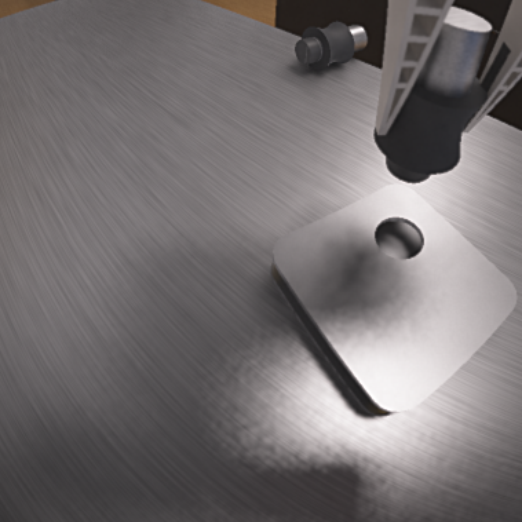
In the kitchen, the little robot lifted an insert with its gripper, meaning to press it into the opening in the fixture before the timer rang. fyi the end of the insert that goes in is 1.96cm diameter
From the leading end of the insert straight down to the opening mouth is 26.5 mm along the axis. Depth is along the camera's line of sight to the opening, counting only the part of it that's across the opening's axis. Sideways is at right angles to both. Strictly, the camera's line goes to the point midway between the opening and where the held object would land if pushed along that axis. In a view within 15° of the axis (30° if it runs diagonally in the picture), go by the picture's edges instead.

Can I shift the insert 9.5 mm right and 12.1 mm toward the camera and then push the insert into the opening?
Yes. It's already straight, so go ahead.
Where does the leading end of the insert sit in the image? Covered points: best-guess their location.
(408, 166)
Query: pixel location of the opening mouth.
(399, 237)
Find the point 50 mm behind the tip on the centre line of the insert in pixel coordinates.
(449, 50)
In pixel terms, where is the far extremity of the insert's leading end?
(414, 153)
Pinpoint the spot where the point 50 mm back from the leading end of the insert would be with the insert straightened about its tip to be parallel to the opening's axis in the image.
(448, 50)
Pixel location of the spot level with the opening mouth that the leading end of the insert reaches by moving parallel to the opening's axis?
(389, 209)
